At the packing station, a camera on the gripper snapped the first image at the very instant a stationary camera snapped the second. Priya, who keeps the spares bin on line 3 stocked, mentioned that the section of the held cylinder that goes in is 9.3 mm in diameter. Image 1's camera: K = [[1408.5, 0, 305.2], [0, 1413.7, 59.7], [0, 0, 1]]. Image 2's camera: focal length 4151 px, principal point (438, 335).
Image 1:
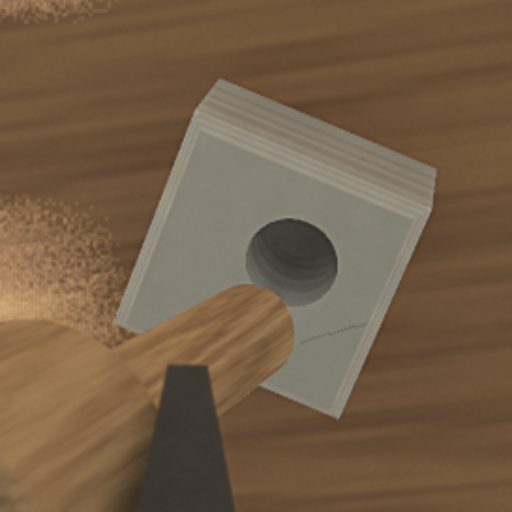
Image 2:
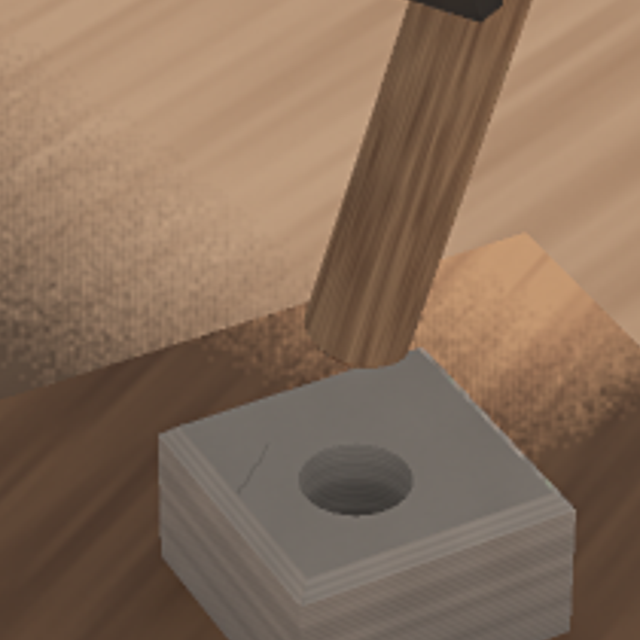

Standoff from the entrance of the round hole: 13 mm
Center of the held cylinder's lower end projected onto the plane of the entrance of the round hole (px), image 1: (271, 280)
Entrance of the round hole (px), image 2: (355, 479)
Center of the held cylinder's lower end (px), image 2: (353, 341)
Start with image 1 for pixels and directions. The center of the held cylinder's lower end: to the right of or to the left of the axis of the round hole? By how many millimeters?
Left, 1 mm
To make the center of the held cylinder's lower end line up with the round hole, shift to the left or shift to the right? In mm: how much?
Right, 1 mm
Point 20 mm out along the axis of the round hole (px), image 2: (357, 290)
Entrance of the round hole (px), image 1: (291, 262)
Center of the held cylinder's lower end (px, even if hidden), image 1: (252, 329)
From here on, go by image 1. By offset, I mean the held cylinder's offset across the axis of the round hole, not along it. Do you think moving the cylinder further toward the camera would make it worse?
No
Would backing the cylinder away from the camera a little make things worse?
Yes
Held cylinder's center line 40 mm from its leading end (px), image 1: (65, 448)
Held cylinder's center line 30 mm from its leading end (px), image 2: (452, 52)
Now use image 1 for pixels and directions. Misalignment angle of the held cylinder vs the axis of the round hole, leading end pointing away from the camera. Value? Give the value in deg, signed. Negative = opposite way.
8
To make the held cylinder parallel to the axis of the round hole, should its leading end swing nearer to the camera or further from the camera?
Nearer
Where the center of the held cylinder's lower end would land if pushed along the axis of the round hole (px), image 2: (353, 458)
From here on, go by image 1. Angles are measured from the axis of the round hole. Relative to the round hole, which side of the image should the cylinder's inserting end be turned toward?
Left
